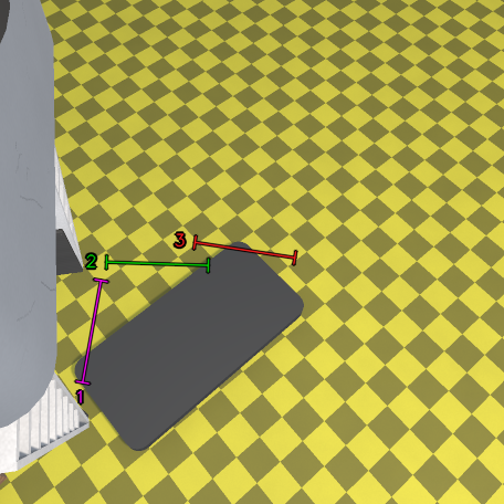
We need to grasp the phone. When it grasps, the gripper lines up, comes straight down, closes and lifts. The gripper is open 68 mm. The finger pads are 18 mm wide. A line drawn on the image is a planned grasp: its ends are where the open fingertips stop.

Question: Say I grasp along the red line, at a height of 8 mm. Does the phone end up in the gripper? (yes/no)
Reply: no
